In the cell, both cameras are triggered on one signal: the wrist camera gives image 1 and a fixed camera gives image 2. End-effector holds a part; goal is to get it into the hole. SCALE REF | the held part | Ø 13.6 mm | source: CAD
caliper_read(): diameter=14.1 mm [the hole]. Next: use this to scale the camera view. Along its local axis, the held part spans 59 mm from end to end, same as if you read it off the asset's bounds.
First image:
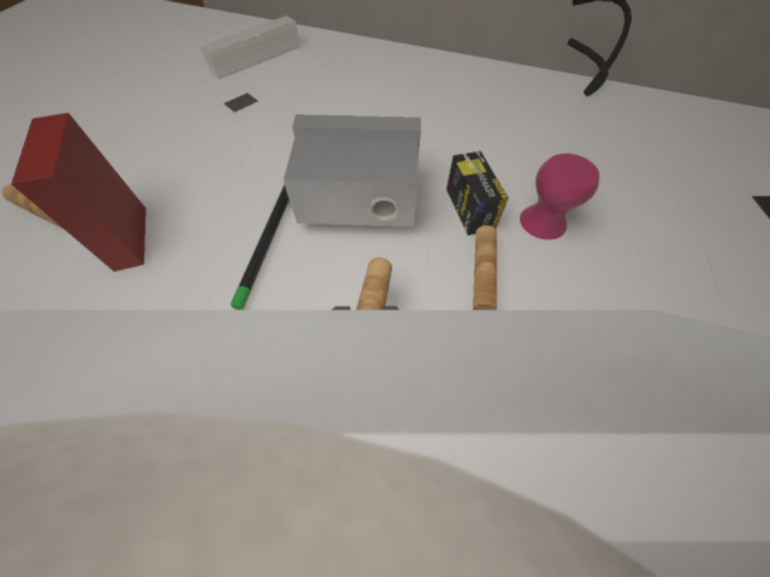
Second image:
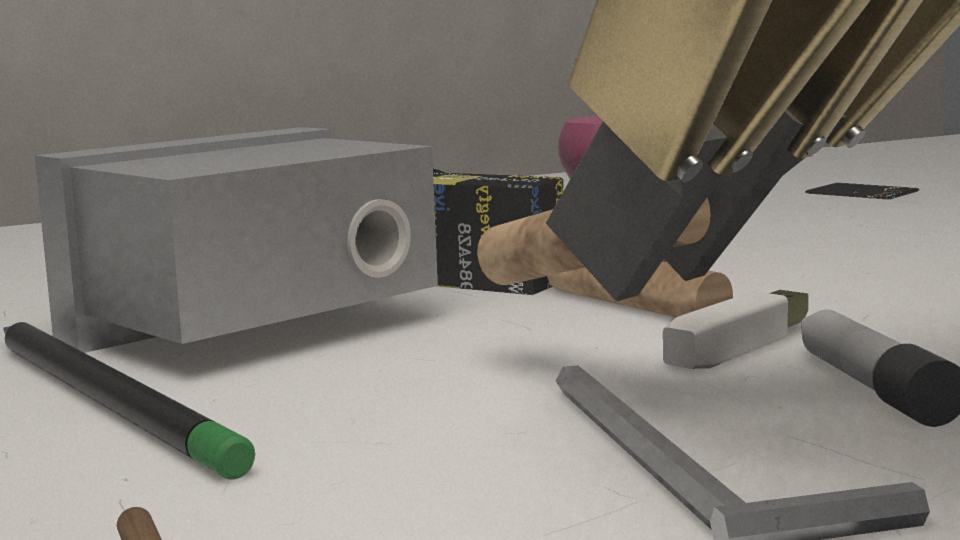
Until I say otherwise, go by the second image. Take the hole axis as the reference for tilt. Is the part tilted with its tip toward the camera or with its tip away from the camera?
It's tilted 10° with its tip away from the camera.

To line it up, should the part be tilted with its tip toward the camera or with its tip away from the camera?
Tilt it 10° with its tip toward the camera.

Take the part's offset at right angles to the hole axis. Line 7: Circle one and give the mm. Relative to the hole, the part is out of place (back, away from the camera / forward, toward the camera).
Forward, toward the camera, 0.7 mm

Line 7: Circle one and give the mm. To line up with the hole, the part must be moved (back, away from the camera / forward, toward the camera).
Back, away from the camera, 0.7 mm

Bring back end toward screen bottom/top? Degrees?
Toward screen bottom, 14°

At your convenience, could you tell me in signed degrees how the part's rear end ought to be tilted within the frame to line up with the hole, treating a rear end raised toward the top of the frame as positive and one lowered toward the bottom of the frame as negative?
-14°
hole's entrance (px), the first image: (384, 210)
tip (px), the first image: (380, 267)
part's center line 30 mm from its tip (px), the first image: (371, 305)
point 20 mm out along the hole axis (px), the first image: (382, 235)
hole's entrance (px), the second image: (381, 238)
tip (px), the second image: (501, 255)
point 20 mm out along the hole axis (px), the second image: (434, 247)
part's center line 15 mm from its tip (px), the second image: (543, 244)
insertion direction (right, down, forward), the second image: [-0.69, -0.12, 0.71]
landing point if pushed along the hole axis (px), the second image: (379, 236)
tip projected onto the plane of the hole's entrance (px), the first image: (383, 209)

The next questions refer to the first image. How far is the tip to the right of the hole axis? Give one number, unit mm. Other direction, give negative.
-0.5
